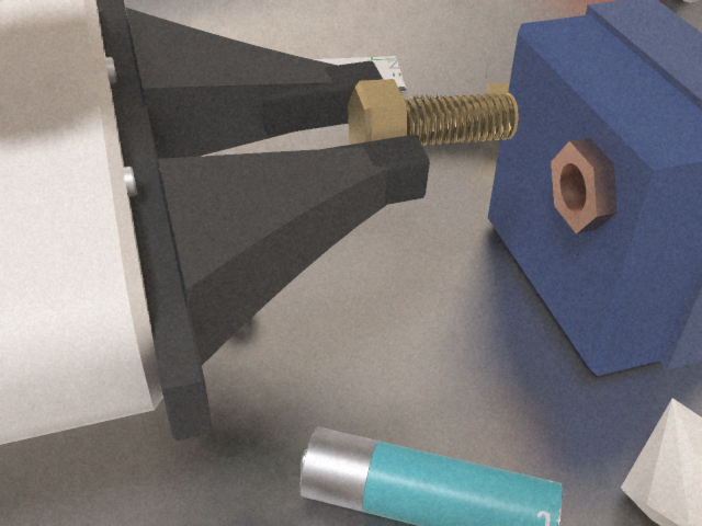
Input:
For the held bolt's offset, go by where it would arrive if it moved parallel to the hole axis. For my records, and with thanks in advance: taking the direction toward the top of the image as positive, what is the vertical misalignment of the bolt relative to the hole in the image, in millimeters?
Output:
+17.3 mm

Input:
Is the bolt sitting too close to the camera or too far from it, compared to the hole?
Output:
Too far

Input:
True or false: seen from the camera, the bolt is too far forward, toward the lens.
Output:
False

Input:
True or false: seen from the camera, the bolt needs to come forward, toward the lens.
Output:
True

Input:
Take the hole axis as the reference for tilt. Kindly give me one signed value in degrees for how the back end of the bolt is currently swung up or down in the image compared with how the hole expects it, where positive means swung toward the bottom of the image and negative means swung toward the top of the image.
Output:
-5°

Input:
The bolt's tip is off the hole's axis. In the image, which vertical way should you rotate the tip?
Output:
Up

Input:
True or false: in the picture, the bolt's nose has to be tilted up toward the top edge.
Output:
True
